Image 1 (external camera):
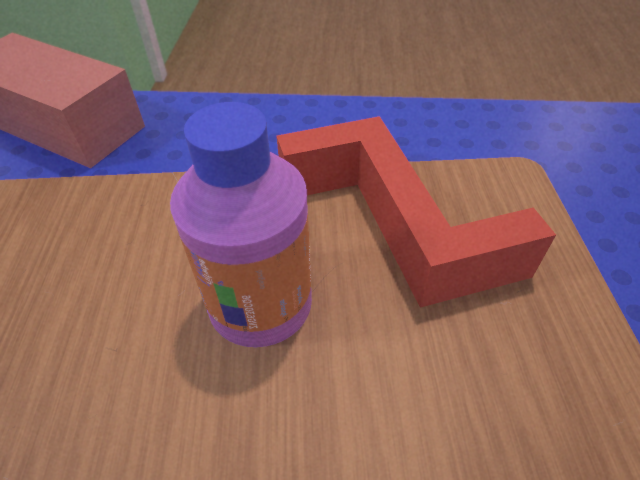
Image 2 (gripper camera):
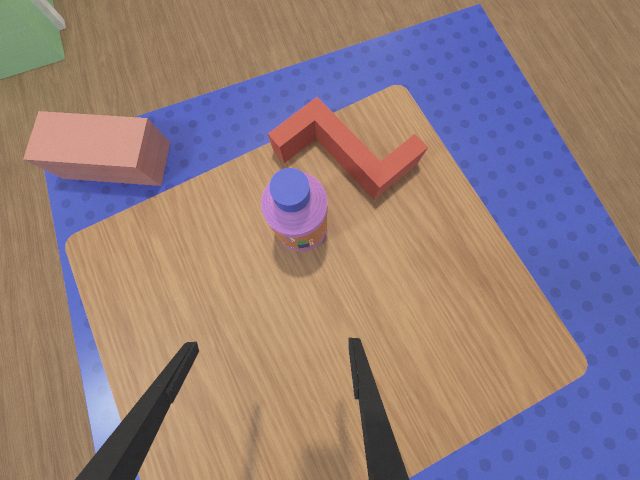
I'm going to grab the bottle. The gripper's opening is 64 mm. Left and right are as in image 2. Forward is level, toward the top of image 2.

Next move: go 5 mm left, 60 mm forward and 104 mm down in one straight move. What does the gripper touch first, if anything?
Nothing
